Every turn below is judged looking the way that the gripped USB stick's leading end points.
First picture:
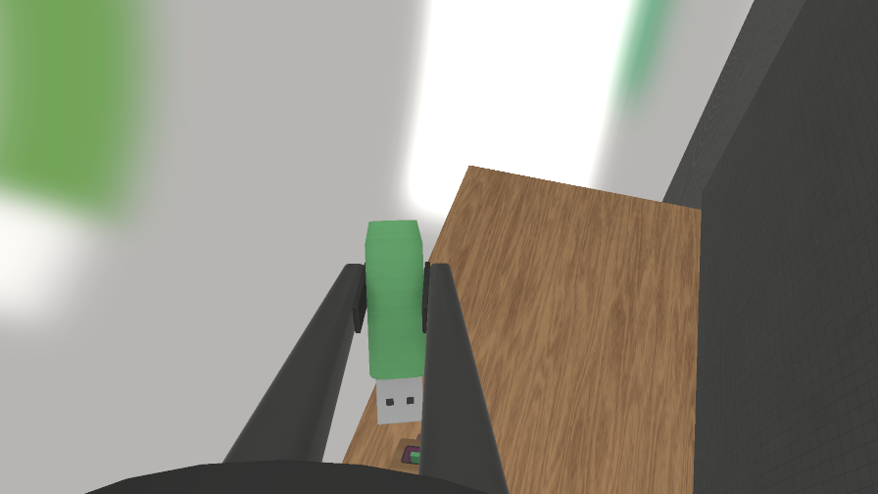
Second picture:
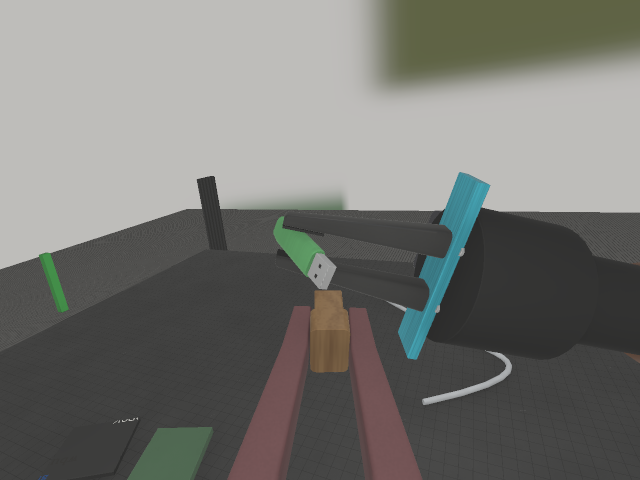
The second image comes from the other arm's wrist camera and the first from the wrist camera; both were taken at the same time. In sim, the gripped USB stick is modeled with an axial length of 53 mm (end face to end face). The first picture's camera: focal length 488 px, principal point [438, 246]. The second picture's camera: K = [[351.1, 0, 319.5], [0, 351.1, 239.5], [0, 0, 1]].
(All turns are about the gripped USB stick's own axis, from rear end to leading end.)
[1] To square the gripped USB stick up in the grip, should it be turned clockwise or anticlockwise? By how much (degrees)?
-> clockwise, 9 degrees
